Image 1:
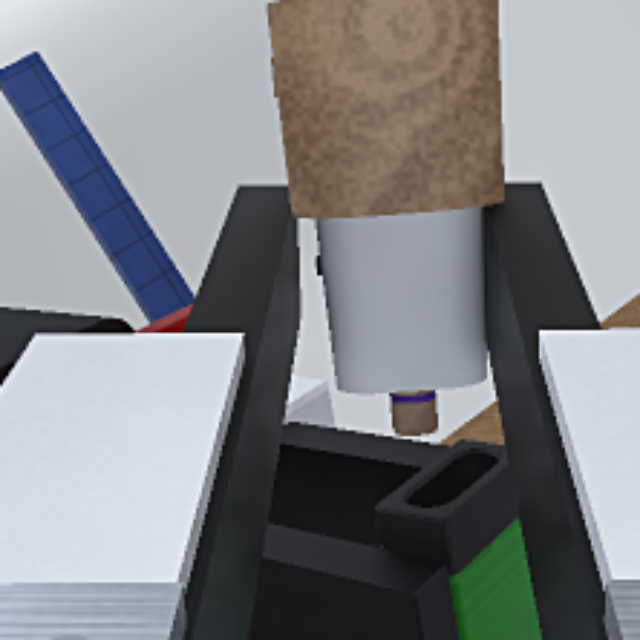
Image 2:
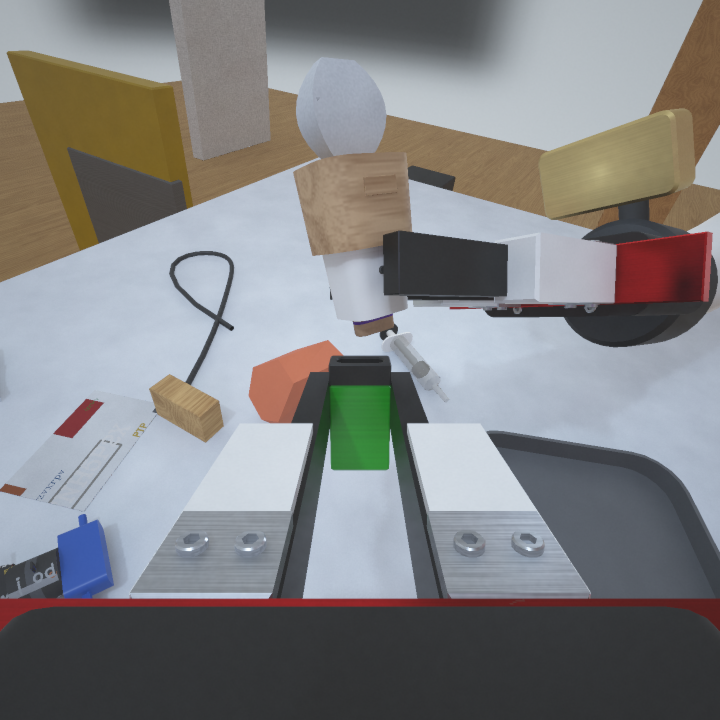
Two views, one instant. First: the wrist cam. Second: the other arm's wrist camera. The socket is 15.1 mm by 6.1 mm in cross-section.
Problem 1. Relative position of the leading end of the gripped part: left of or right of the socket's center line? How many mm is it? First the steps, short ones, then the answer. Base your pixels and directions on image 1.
Tip at (415, 419), socket at (453, 476)
Gap along the axis ≈ 9.7 mm
Pushed straight in, it lands at (429, 493)
Its miss has a component of 26.8 px left
Scale that way ≈ 8.2 px/mm
Offset = 26.8 / 8.2 = 3.3 mm
Answer: left, 3.3 mm
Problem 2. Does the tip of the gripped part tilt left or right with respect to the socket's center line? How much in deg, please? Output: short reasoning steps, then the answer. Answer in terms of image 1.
Tip at (415, 419)
30 mm back along its center line: (396, 170)
If it were straight, that would be at (372, 177)
The difference has a component of 25.0 px right
At about 8.63 px/mm, that's 25.0 / 8.63 = 2.9 mm
Its back end leans asin(2.9 / 30) = 6° that way, so its tip points left
Answer: left, 6°
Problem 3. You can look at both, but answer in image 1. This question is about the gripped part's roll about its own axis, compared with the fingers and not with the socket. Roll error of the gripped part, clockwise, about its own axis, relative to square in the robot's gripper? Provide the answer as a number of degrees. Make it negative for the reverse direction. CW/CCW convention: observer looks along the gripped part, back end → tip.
1
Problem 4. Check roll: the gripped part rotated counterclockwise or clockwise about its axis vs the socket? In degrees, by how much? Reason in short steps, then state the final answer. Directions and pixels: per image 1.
Across its tip, its midline runs from (394, 421) to (436, 418)
Matched to the socket, that would run from (398, 417) to (433, 422)
So it's rolled about 36° counterclockwise
Answer: counterclockwise, 36°
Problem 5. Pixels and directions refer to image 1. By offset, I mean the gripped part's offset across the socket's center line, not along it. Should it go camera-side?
No.
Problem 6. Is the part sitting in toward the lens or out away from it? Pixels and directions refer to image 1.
in
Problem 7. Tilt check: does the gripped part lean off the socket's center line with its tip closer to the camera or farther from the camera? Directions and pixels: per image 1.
closer
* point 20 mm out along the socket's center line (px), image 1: (426, 324)
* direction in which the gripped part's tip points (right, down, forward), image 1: [0.08, 0.99, 0.07]
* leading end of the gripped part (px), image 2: (375, 331)
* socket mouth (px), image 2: (360, 359)
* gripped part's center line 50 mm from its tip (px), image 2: (349, 163)
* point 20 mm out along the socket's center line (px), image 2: (360, 298)
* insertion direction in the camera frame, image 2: [0.00, 0.96, 0.28]
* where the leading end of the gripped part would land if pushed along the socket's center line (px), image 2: (374, 360)
